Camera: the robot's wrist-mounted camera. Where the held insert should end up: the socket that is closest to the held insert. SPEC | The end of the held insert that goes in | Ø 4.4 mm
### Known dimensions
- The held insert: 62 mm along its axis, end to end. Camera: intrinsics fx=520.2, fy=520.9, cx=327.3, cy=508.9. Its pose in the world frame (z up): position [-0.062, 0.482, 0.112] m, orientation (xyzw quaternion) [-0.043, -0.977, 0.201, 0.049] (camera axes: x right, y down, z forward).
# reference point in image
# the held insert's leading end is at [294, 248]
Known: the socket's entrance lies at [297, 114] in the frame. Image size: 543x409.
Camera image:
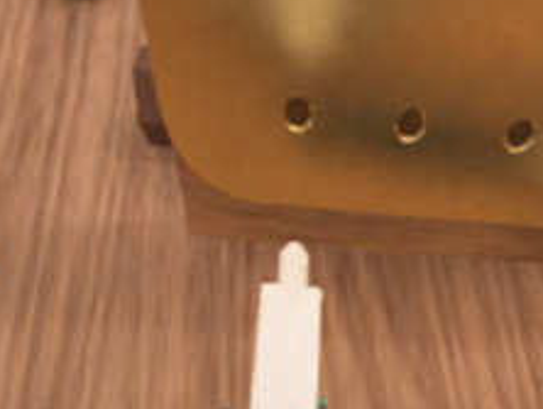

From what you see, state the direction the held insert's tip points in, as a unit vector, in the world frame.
[-0.13, -0.99, 0.04]

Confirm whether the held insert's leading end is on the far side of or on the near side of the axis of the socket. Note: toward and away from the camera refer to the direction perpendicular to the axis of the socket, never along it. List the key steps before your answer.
Tip at [294, 248], socket at [297, 114]
Gap along the axis ≈ 27.1 mm
Pushed straight in, it lands at [300, 141]
Its miss has a component of 26.3 px to the far side
Scale that way ≈ 6.01 px/mm
Offset = 26.3 / 6.01 = 4.4 mm
Final answer: Far side

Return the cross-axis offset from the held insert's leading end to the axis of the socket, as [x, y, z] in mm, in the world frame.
[0.7, -0.1, 4.4]

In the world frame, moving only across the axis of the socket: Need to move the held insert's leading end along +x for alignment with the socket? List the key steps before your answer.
Move right ≈ -0.9 mm, along [-0.99, 0.12, -0.04]
Move to the far side ≈ -4.4 mm, along [0.04, 0.00, -1.00]
x: -0.9 × -0.99 + -4.4 × 0.04 = 0.7 mm
Final answer: Yes

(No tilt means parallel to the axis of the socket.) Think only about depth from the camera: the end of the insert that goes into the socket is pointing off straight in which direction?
Toward the camera

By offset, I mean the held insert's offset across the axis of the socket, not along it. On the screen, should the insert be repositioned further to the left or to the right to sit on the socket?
It should be repositioned further to the left.

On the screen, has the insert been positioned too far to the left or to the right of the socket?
It has been positioned too far to the right.
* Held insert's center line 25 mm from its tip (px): [285, 379]
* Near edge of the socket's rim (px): [298, 98]
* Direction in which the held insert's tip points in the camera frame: [0.03, -0.93, 0.36]
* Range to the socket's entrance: 11.3 cm
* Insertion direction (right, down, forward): [0.02, -0.92, 0.40]
